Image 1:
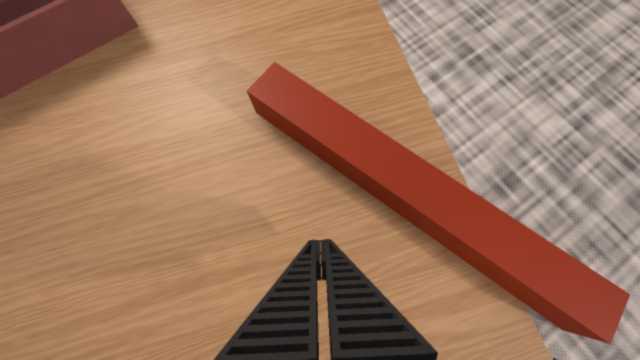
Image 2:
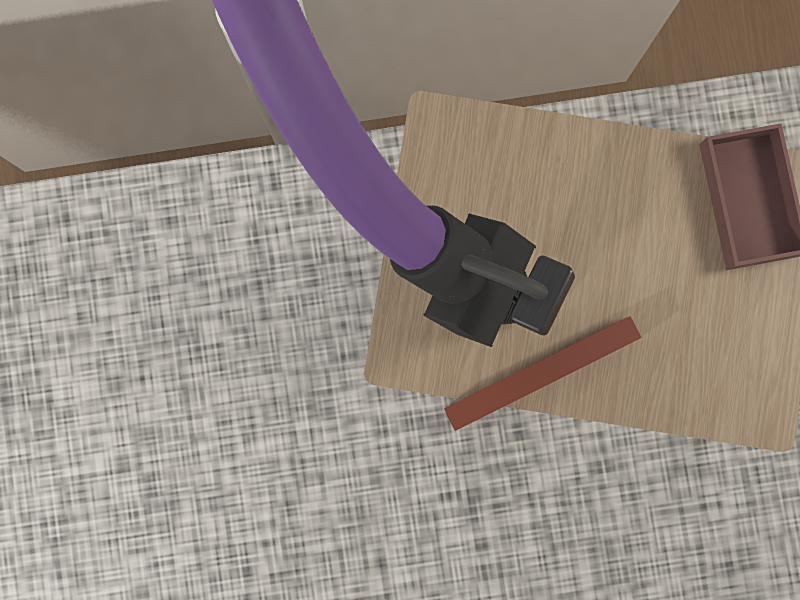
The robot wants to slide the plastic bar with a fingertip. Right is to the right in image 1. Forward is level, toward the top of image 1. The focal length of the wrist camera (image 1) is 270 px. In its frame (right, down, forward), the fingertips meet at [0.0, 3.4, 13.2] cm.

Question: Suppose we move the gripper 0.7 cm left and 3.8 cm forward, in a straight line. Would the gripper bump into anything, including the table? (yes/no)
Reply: no

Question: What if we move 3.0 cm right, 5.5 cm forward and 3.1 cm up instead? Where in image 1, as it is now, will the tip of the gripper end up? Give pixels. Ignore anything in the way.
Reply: [389, 117]

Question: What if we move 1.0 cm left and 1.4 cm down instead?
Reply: [302, 250]

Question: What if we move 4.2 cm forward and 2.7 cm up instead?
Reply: [320, 148]

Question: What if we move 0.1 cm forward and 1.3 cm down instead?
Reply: [320, 248]
